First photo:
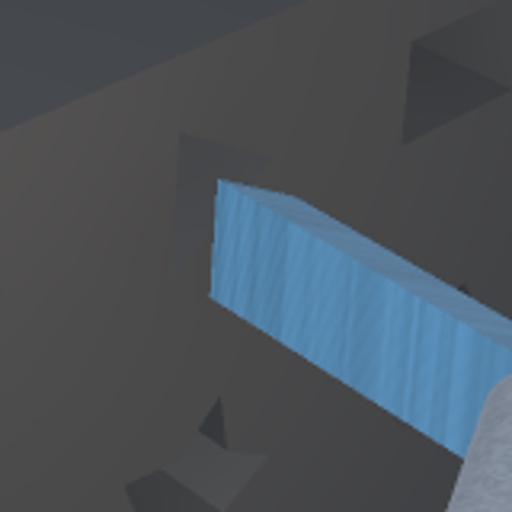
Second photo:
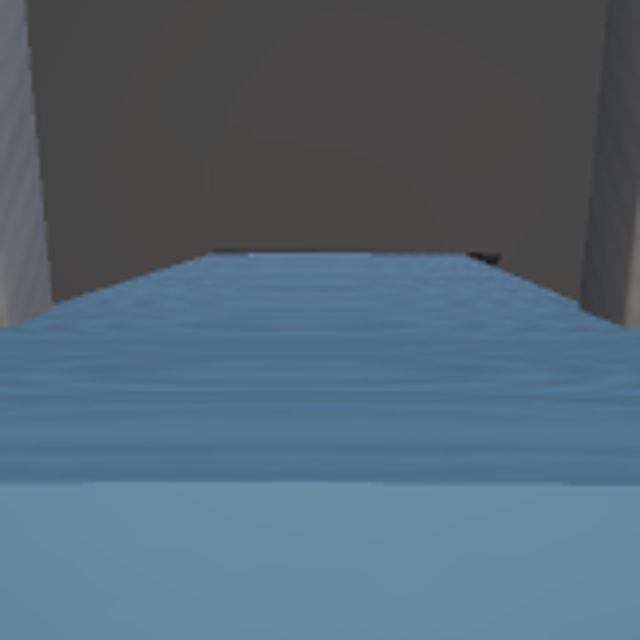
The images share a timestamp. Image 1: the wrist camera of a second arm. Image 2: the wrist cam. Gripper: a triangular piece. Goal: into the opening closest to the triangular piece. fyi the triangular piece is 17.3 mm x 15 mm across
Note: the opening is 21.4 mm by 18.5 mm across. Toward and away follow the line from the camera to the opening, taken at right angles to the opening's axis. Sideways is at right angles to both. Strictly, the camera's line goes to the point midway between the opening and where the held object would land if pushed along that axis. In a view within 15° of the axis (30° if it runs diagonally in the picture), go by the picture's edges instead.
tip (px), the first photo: (241, 224)
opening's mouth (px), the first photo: (209, 189)
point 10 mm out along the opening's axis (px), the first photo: (267, 223)
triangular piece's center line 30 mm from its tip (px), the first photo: (431, 338)
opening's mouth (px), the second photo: (355, 334)
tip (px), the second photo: (337, 325)
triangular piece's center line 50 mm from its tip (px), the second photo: (325, 412)
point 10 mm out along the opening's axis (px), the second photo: (357, 345)
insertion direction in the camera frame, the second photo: [0.01, -0.27, 0.96]
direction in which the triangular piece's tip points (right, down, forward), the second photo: [0.02, -0.27, 0.96]
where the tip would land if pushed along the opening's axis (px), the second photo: (337, 319)
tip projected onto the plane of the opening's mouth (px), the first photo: (202, 201)
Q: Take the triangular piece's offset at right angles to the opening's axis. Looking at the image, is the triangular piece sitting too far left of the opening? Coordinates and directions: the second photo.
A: Yes
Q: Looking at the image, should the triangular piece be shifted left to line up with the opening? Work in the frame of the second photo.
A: No
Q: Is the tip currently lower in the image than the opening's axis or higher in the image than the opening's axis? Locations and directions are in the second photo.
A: higher
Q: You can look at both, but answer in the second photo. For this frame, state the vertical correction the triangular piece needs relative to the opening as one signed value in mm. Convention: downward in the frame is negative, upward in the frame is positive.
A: -1.1 mm
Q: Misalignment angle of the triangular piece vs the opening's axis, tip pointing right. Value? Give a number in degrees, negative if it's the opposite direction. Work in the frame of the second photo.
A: 1
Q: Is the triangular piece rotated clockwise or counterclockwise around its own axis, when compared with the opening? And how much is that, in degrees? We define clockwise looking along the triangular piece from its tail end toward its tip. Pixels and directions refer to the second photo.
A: counterclockwise, 1°
